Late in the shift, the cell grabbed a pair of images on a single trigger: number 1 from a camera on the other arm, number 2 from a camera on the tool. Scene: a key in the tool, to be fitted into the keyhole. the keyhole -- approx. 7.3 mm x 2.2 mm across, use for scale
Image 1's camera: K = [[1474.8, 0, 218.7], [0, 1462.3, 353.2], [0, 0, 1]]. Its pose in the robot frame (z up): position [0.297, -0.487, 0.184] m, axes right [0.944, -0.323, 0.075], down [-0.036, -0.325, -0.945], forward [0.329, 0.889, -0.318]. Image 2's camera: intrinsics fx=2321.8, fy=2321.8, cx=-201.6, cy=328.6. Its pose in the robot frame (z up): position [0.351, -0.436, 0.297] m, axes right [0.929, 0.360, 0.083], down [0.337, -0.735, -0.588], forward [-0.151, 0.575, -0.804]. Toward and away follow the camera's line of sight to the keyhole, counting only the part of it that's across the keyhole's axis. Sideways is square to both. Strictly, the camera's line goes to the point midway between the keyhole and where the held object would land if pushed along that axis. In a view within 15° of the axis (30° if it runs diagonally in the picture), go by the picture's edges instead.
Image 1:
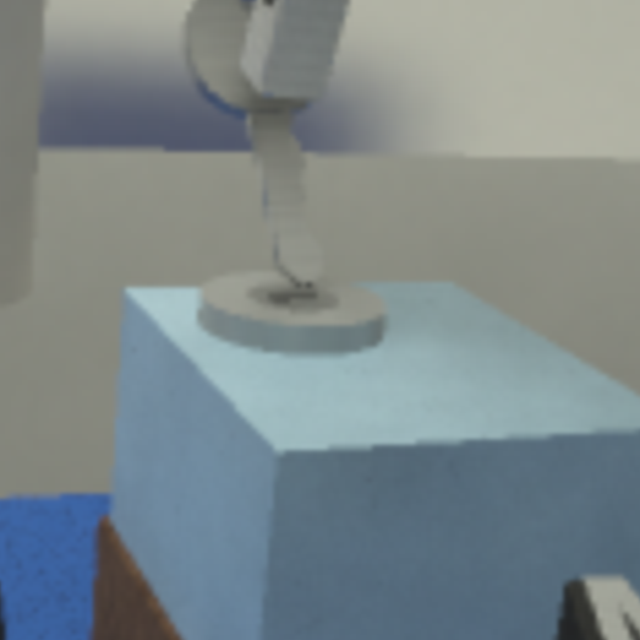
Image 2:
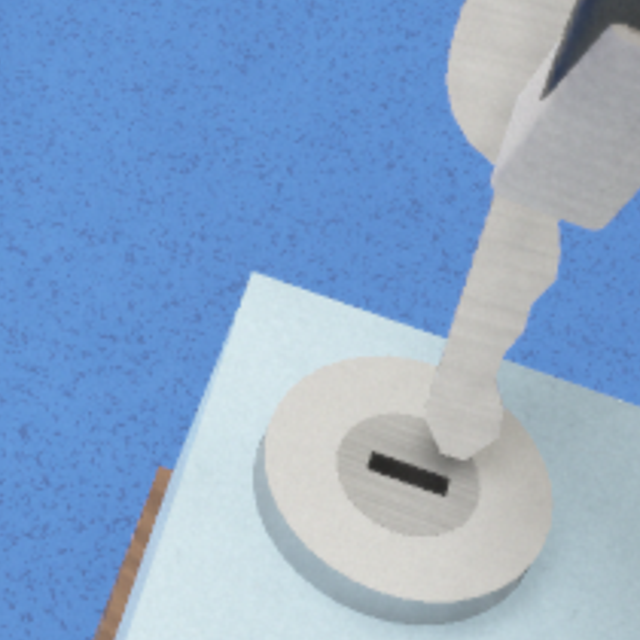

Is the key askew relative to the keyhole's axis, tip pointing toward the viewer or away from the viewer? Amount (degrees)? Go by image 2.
toward, 33°
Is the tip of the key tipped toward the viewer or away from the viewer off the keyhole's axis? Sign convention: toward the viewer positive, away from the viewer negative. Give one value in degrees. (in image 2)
33
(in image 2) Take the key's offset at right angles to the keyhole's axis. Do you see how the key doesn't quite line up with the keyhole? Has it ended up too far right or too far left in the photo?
It's ended up too far right.
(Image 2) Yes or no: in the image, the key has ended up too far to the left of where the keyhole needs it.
No
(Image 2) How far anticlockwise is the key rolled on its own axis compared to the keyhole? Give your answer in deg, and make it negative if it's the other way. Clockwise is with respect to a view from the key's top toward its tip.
0
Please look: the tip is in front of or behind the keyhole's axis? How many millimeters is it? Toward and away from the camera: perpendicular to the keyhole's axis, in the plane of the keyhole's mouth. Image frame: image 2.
behind, 3.9 mm
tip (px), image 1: (306, 285)
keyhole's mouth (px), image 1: (293, 297)
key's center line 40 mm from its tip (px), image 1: (253, 29)
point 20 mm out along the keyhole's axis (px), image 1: (306, 156)
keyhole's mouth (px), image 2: (408, 474)
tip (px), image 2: (453, 453)
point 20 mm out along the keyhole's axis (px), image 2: (479, 344)
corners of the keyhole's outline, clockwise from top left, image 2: (371, 450), (450, 478), (445, 497), (366, 469)
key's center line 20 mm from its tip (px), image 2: (521, 246)
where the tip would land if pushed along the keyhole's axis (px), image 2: (450, 458)
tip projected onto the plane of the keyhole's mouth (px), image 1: (305, 290)
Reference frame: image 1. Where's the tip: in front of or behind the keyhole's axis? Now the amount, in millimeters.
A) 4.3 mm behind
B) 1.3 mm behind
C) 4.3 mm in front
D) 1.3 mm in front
A
